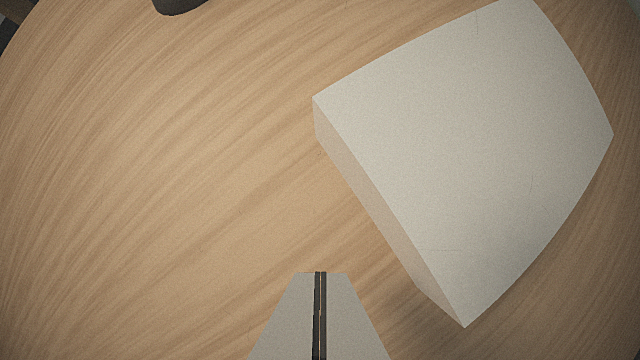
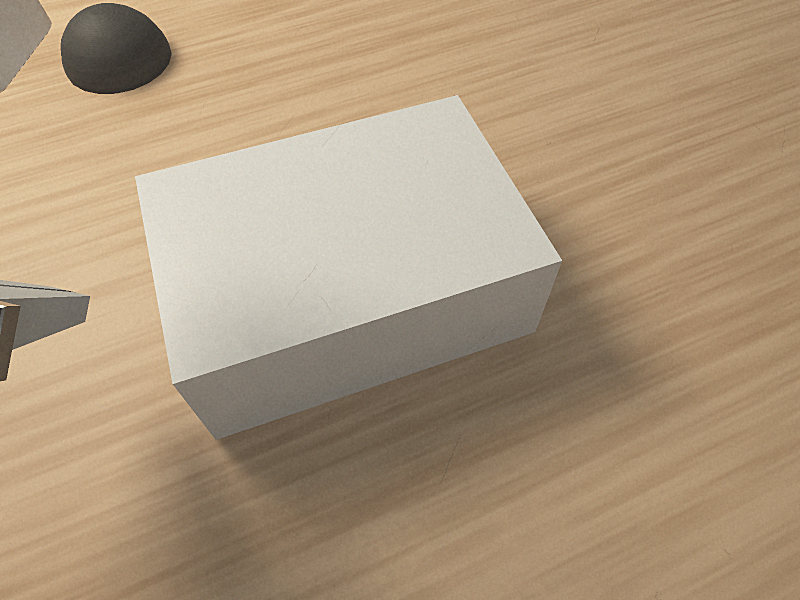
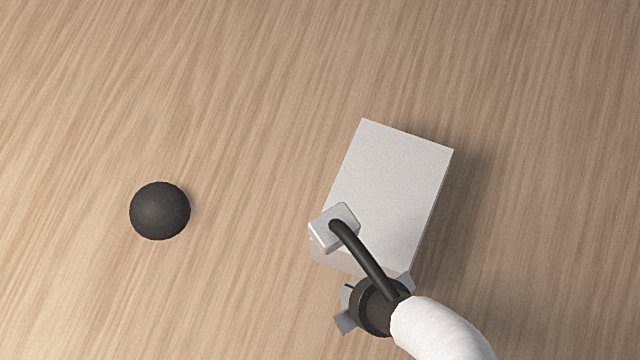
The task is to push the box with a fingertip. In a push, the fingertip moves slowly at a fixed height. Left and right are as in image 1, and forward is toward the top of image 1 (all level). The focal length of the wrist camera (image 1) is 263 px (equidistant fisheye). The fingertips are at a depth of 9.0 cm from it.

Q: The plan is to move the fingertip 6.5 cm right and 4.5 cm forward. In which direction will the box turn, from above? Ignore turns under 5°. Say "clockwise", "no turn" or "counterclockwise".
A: no turn

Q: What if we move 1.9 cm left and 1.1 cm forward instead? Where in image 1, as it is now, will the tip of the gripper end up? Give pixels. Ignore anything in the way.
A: (267, 248)

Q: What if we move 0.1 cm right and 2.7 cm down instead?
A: (321, 263)

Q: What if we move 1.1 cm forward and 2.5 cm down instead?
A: (320, 239)
